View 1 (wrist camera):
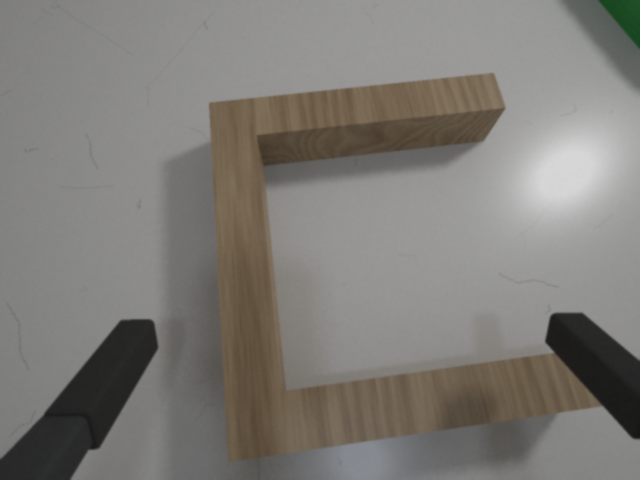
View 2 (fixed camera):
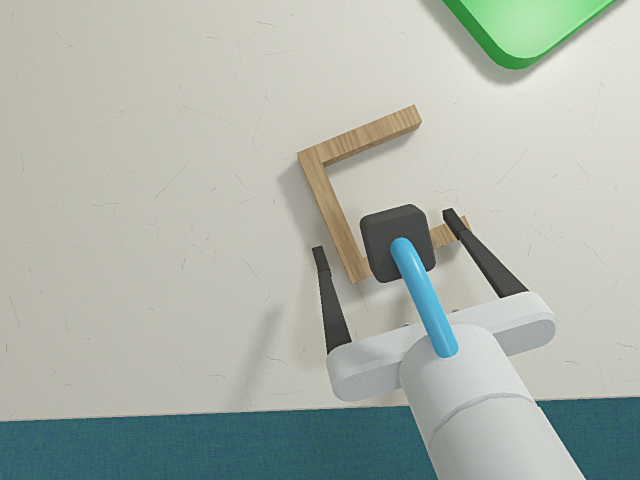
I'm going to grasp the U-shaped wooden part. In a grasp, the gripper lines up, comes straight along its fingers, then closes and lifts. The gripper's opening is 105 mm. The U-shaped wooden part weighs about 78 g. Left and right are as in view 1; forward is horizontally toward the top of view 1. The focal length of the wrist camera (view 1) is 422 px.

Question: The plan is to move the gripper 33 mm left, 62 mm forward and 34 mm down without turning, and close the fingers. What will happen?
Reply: It's held firmly, and lifts cleanly.

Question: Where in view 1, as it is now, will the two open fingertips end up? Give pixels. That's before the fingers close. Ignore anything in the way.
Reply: (124, 185) and (391, 182)
